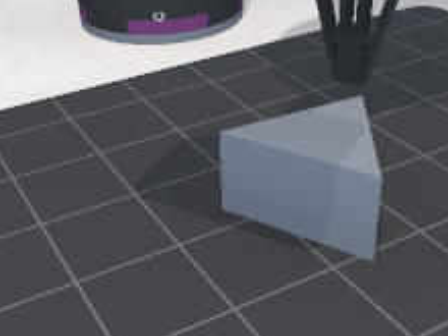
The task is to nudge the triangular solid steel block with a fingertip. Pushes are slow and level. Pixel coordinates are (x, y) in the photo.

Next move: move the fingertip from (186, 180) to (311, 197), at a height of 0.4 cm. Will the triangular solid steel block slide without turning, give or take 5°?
No
